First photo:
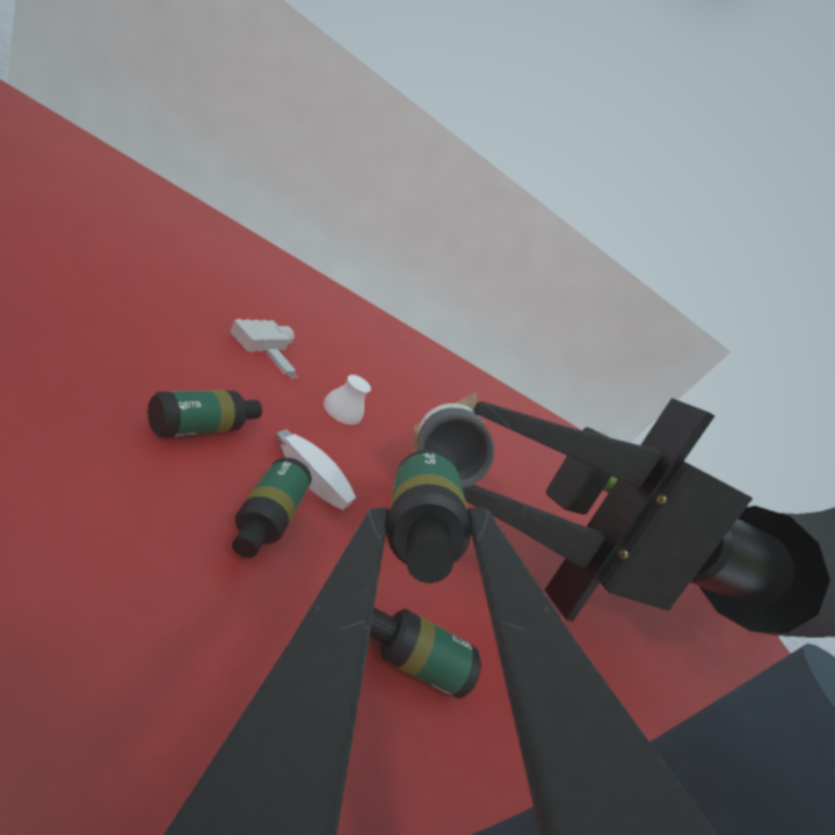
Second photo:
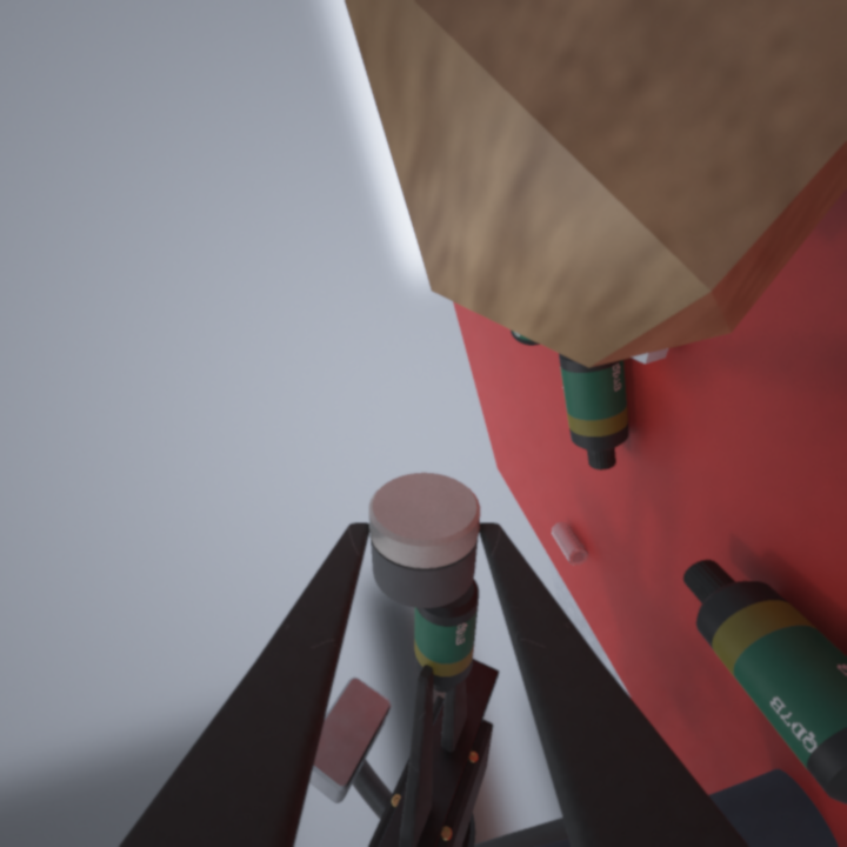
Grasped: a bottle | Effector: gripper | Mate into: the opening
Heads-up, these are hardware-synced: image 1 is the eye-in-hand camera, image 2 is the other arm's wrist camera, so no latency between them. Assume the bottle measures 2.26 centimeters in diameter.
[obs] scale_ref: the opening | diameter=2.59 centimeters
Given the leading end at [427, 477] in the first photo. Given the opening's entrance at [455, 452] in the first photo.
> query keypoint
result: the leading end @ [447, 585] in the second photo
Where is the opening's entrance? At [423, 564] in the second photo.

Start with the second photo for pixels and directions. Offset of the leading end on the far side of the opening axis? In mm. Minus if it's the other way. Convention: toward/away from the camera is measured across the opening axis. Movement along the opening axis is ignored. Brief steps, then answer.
The second photo: leading end at [447, 585], opening at [423, 564]
The first photo: leading end at [427, 477], opening at [455, 452]
Let g be the gap along the axis, d the offset away from the second photo's camera, and s the offset to the right in the second photo
s ≈ 7.7 mm
In the second photo it looks 6.9 mm out along the axis: 0.68 g - 0.73 d + 0.03 s = 6.9
In the first photo it looks -12.2 mm across the axis (right is positive): -0.78 d - 0.62 s = -12.2
Solving: g = 20.0 mm, d = 9.5 mm
So: 9.5

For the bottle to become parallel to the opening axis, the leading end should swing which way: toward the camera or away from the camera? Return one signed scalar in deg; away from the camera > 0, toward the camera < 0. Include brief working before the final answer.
Leading end at [447, 585]
50 mm back along its center line: [443, 672]
If it were straight, that would be at [443, 672]
The difference has a component of 0.0 px toward the camera
At about 2.45 px/mm, that's 0.0 / 2.45 = 0.0 mm
Its tail end leans asin(0.0 / 50) = 0° that way
So: 0
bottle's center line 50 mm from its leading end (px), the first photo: [429, 552]
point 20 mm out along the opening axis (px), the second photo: [423, 608]
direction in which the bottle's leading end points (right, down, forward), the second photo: [0.01, -0.88, -0.48]
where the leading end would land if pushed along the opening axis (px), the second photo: [449, 543]
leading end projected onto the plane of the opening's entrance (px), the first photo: [426, 460]
